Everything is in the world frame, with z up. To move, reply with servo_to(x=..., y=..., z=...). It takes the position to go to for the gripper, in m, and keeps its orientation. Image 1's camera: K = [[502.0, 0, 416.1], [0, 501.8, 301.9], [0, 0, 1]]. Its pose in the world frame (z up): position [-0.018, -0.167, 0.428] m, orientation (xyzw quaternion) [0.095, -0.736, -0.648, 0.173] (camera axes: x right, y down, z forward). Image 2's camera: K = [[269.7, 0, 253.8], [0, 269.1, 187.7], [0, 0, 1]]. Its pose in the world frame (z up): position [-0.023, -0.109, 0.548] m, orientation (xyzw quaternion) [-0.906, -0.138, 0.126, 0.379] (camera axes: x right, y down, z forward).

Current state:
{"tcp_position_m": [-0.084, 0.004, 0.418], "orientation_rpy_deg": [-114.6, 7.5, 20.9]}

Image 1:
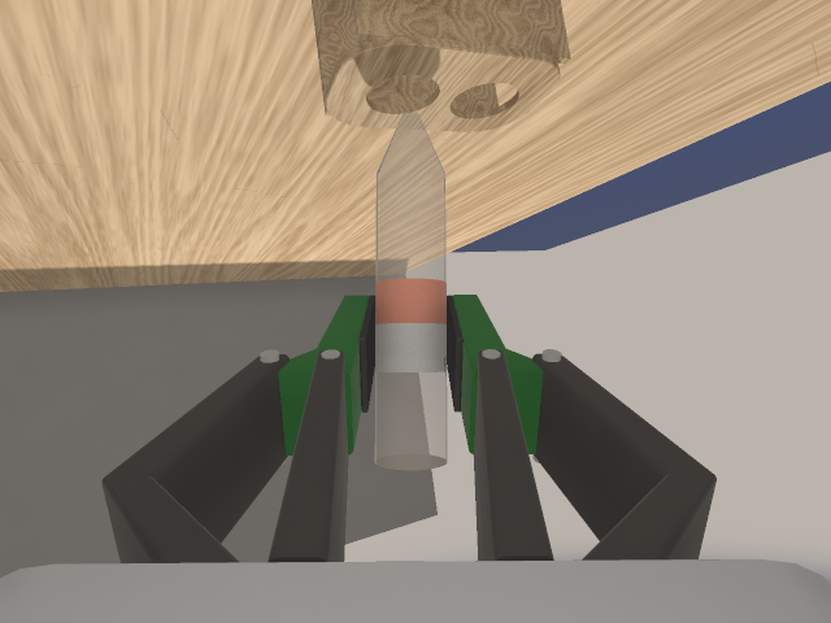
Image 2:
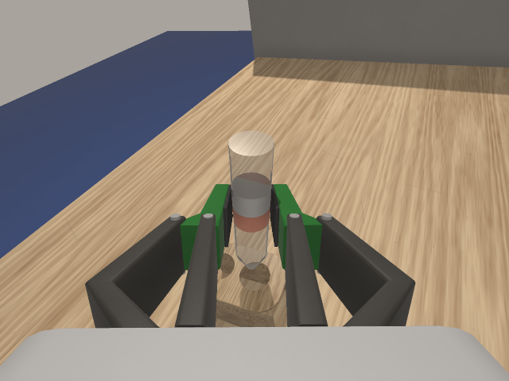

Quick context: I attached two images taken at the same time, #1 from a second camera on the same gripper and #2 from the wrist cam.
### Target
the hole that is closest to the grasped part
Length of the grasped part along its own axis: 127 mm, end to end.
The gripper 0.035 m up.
servo_to(x=-0.084, y=0.004, z=0.453)
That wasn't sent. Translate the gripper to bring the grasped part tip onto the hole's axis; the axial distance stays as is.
servo_to(x=-0.080, y=-0.001, z=0.418)
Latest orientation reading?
[-114.6, 7.5, 20.9]
